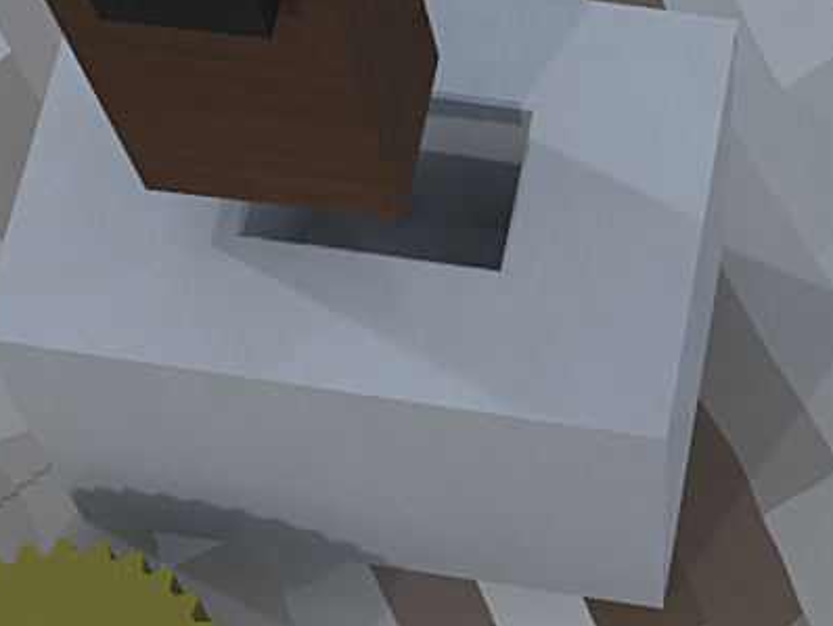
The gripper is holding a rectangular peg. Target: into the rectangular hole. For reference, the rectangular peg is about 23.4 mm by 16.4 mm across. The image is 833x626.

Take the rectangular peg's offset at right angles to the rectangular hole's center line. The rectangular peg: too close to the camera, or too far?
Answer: Too far
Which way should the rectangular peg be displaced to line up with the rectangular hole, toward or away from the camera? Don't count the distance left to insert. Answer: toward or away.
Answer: toward
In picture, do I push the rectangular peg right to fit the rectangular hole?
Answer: Yes
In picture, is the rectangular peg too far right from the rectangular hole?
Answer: No
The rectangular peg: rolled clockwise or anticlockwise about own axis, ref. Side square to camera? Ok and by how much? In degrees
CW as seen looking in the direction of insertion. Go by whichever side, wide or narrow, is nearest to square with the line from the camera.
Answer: clockwise, 31°
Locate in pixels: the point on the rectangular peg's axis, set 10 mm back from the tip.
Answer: (270, 64)
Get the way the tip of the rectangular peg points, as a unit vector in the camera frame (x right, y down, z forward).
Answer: [0.06, 0.36, 0.93]
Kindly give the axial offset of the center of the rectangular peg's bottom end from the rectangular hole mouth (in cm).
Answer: 0.64 cm
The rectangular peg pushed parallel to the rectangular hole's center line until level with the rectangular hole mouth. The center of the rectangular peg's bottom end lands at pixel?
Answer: (303, 158)
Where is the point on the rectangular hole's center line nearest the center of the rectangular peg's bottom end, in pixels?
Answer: (381, 133)
